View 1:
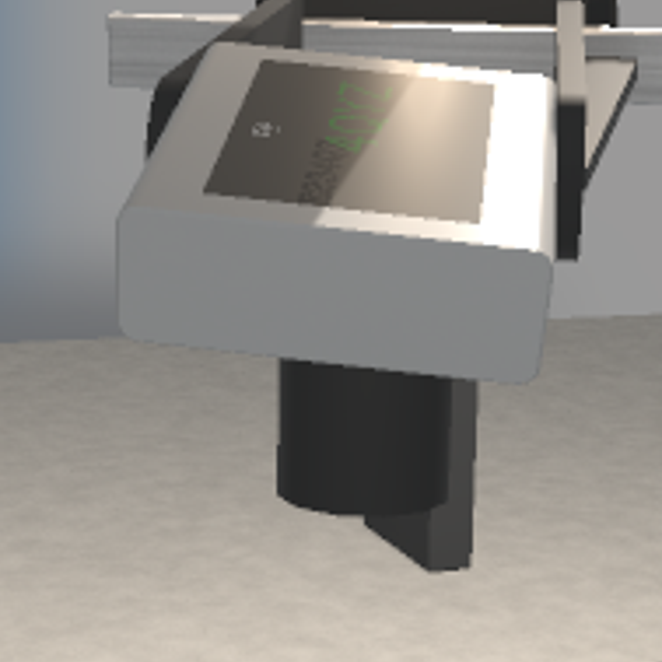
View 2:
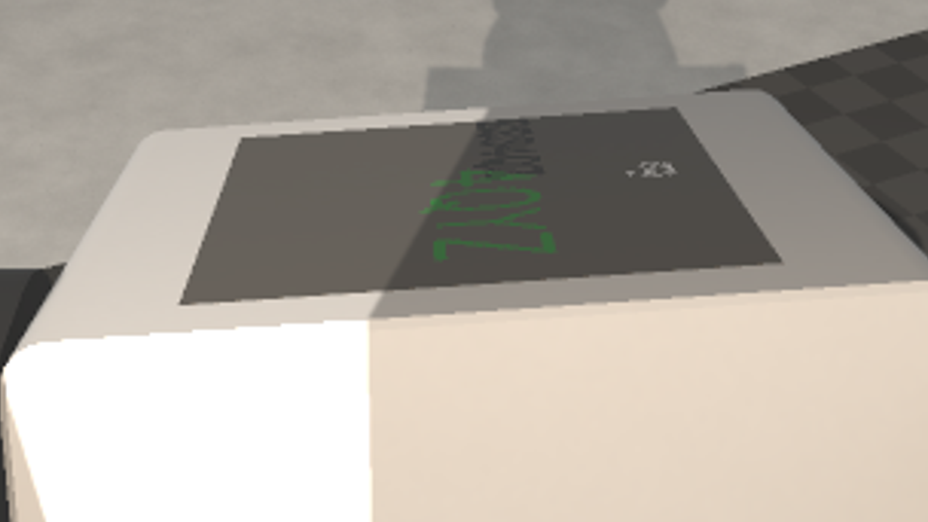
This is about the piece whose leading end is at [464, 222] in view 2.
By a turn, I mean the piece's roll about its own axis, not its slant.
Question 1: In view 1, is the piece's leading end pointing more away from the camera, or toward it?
toward

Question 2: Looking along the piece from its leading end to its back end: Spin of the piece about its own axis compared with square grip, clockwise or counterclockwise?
clockwise
